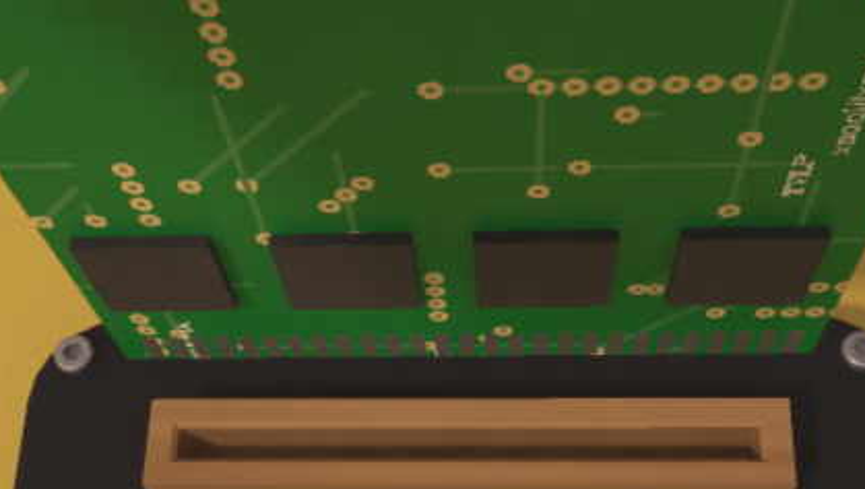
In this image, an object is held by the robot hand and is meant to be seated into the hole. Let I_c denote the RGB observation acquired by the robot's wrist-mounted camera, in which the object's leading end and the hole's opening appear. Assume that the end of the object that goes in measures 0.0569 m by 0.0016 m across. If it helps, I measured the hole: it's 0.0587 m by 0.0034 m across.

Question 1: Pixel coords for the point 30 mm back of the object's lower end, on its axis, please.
x=440, y=115

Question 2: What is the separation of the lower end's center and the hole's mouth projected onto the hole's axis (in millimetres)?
20.7 mm

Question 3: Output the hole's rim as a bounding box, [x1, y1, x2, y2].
[174, 425, 763, 457]

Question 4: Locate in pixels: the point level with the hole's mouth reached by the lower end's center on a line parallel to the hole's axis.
x=471, y=443

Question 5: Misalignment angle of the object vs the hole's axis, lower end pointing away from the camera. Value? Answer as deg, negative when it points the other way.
0

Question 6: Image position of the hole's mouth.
x=464, y=441

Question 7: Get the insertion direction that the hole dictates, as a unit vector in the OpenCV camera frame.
[0.06, 0.34, 0.94]

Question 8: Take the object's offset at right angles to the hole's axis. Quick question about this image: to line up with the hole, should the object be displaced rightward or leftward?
It should be displaced leftward.

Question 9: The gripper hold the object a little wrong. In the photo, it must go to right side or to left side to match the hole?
Left side

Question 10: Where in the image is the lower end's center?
x=463, y=348

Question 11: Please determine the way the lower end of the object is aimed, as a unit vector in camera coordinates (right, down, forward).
[0.06, 0.34, 0.94]
